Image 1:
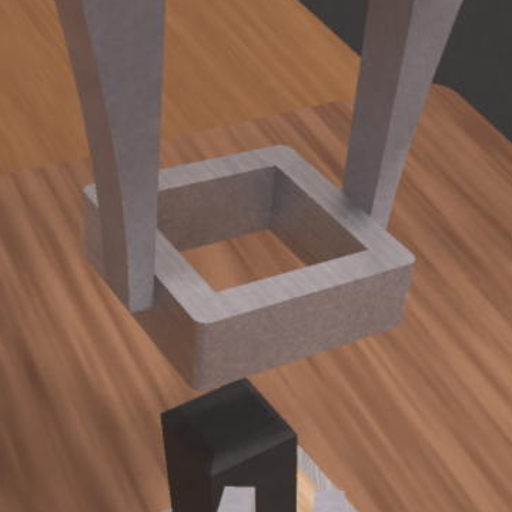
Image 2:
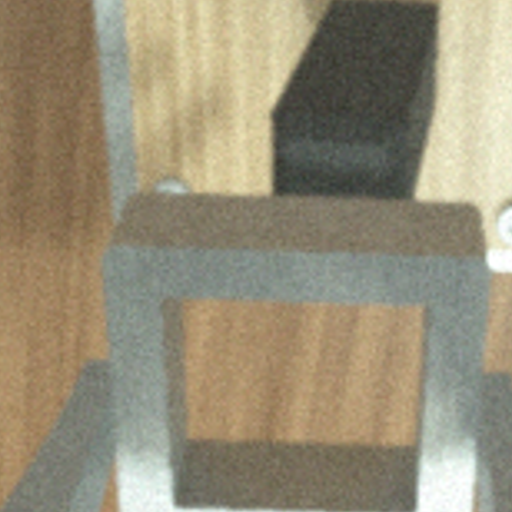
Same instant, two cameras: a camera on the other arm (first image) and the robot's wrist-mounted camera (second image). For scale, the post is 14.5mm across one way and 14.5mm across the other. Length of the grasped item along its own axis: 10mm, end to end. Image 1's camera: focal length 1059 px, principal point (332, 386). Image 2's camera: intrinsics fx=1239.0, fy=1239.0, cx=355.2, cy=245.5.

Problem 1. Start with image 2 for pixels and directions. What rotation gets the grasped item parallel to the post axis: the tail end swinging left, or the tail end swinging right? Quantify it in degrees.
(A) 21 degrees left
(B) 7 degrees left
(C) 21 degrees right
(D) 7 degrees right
B
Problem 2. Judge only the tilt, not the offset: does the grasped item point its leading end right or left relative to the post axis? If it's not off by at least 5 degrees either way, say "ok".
Left
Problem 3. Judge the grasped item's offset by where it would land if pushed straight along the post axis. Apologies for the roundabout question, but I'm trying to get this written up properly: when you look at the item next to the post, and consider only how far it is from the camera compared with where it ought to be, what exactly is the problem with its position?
It's too far from the camera
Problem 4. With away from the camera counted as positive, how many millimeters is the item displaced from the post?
3.1 mm
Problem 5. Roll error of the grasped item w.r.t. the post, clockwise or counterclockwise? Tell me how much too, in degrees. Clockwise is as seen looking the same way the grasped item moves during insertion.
Clockwise, 1 degree
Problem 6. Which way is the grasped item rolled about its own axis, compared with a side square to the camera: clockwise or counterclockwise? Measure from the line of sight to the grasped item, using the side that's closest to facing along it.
Counterclockwise
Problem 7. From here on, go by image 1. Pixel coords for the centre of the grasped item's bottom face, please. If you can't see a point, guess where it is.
(241, 290)
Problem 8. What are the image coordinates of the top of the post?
(227, 414)
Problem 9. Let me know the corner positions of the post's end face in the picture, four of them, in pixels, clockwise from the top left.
(177, 406), (240, 379), (278, 422), (214, 452)
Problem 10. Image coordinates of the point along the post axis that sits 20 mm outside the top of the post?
(222, 310)
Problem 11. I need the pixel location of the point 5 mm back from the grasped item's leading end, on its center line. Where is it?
(245, 257)
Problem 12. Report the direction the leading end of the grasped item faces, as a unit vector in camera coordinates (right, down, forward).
[-0.13, 0.75, 0.65]
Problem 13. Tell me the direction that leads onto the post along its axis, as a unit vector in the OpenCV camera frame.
[-0.03, 0.71, 0.71]
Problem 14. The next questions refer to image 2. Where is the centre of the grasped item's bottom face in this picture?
(302, 346)
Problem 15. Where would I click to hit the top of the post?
(335, 188)
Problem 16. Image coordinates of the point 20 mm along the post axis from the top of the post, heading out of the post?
(301, 280)
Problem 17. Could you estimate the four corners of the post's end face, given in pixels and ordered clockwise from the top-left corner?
(285, 138), (386, 145), (384, 236), (286, 229)
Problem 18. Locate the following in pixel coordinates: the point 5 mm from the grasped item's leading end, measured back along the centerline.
(299, 378)
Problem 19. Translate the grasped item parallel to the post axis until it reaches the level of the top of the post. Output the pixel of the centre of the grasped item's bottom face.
(344, 219)
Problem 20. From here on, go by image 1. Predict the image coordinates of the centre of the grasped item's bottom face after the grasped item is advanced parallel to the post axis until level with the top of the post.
(246, 426)
